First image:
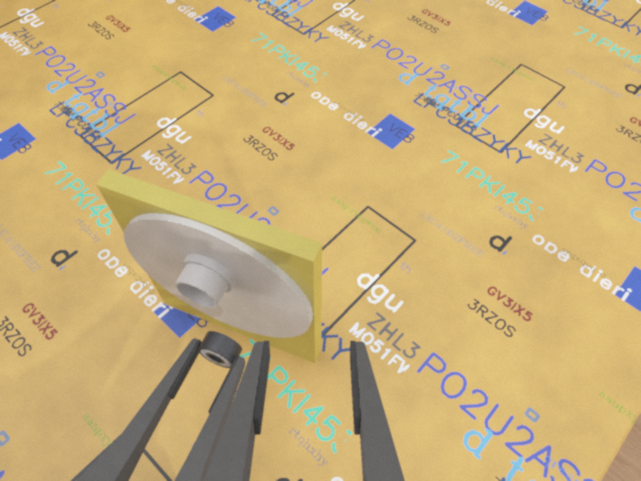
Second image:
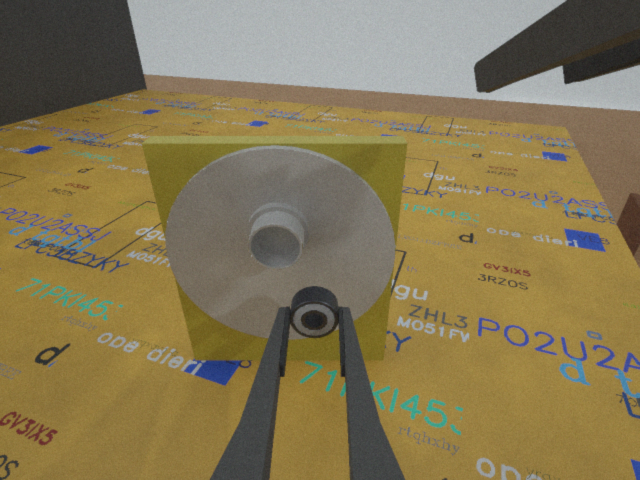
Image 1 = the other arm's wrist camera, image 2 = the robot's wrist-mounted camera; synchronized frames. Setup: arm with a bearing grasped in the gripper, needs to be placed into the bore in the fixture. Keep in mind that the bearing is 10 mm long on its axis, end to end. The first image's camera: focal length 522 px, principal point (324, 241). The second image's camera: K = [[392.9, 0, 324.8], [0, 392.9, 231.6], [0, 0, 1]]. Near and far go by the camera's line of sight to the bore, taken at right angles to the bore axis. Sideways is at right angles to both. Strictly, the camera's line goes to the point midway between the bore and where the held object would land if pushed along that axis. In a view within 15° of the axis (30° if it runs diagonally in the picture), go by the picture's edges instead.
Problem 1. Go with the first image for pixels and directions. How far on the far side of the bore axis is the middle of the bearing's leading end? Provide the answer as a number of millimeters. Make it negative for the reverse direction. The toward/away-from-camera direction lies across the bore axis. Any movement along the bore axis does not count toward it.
16.1
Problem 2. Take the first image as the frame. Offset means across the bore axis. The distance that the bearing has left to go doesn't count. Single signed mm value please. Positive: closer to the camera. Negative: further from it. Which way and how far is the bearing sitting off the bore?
-16.1
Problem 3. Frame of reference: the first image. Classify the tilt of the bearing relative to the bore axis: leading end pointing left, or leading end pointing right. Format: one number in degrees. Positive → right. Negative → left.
1
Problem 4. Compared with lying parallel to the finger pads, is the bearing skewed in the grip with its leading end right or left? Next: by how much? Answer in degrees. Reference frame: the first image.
0°
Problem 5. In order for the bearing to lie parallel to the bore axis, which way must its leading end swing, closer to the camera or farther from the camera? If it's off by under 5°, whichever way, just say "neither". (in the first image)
neither
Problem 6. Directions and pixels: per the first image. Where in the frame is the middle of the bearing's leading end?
(224, 341)
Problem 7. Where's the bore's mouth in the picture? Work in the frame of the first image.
(195, 295)
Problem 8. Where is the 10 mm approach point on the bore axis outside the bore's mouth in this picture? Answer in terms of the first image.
(185, 313)
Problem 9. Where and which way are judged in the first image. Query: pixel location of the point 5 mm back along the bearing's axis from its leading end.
(219, 350)
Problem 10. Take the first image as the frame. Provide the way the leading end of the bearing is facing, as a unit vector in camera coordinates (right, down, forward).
[0.37, -0.76, 0.53]
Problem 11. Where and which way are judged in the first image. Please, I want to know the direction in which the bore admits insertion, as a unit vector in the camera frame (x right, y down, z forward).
[0.37, -0.78, 0.50]
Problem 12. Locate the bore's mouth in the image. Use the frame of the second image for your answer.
(275, 247)
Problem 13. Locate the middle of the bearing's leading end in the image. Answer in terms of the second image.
(314, 305)
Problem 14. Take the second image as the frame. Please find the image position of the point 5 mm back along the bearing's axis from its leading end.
(314, 312)
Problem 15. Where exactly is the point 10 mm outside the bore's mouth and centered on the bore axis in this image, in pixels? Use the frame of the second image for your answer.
(272, 261)
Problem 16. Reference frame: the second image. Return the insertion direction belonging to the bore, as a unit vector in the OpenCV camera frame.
[0.00, -0.51, 0.86]
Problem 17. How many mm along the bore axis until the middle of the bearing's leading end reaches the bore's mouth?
8.9 mm
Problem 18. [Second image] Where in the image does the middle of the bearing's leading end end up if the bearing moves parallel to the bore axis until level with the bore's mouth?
(315, 291)
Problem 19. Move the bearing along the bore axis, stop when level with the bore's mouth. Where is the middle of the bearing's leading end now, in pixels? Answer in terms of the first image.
(232, 326)
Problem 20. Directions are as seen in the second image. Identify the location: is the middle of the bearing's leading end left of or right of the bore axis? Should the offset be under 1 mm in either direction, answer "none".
right
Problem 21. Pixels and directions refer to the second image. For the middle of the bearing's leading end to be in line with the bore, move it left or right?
left
